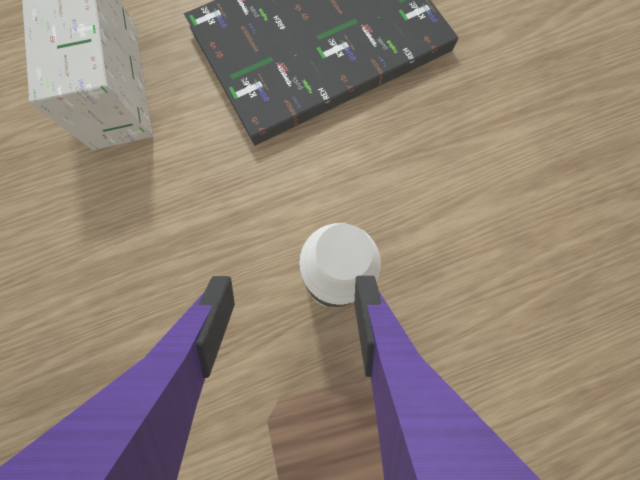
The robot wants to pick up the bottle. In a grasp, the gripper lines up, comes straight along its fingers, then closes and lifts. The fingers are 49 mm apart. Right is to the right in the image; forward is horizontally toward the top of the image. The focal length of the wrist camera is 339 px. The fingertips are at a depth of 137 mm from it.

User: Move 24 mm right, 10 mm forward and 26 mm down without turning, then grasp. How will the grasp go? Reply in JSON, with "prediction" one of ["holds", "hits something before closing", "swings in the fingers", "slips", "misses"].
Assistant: {"prediction": "slips"}

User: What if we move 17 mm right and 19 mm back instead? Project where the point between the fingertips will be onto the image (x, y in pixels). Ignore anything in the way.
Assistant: (337, 340)

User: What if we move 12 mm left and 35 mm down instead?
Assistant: (276, 296)

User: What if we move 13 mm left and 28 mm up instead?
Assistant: (246, 283)

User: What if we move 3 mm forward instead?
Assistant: (294, 283)
